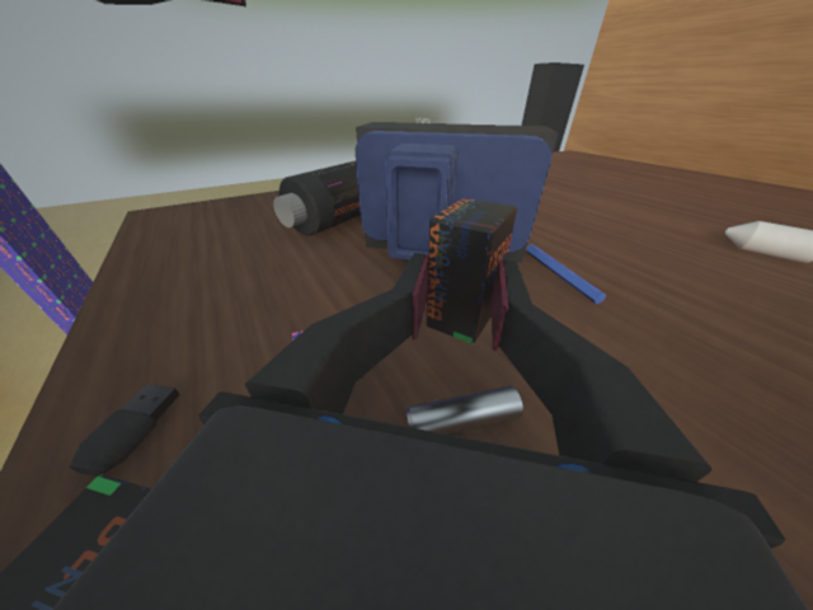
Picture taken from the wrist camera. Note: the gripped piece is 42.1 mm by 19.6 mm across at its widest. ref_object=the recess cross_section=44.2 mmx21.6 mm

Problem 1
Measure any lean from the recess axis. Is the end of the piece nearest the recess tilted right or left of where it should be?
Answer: right

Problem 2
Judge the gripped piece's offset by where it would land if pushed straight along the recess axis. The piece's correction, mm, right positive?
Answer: -33 mm

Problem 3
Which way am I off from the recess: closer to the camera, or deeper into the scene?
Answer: Closer to the camera.

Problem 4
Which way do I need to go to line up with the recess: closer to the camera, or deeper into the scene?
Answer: Deeper into the scene.
